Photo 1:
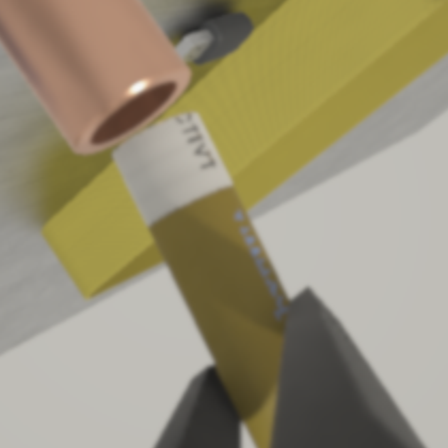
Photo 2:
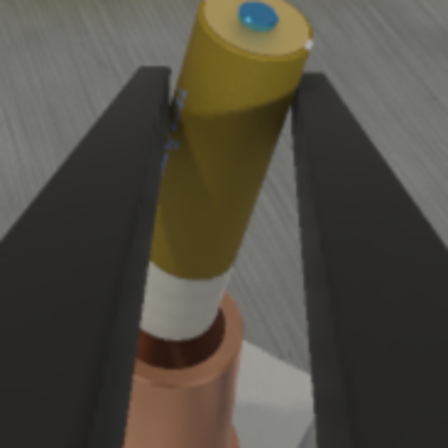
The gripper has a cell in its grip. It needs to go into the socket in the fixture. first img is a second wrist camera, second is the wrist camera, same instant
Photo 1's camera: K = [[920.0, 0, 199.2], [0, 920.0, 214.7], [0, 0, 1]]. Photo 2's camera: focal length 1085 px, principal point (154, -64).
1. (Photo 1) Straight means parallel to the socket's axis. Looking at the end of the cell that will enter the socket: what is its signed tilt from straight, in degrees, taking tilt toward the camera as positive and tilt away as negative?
2.6°
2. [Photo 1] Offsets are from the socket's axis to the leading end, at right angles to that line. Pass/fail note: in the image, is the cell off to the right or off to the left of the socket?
Off to the right
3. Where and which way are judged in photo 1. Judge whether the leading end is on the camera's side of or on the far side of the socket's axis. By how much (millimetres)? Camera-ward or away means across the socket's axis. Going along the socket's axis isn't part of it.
0.4 mm to the far side
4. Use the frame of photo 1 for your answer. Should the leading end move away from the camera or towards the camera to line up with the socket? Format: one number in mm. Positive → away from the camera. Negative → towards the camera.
-0.4
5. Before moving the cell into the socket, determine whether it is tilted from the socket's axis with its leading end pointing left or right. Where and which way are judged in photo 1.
Right
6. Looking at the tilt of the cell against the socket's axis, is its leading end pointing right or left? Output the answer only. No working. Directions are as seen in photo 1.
Right
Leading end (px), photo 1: (154, 133)
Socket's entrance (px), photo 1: (134, 113)
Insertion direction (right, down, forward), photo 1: [-0.57, -0.81, 0.12]
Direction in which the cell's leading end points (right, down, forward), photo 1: [-0.44, -0.89, 0.07]
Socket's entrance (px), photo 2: (170, 322)
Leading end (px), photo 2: (167, 299)
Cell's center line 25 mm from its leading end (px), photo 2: (208, 172)
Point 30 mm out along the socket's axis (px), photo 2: (183, 167)
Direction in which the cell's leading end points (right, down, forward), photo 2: [-0.21, 0.83, 0.51]
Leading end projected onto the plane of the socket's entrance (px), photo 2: (166, 318)
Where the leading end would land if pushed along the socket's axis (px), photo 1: (138, 111)
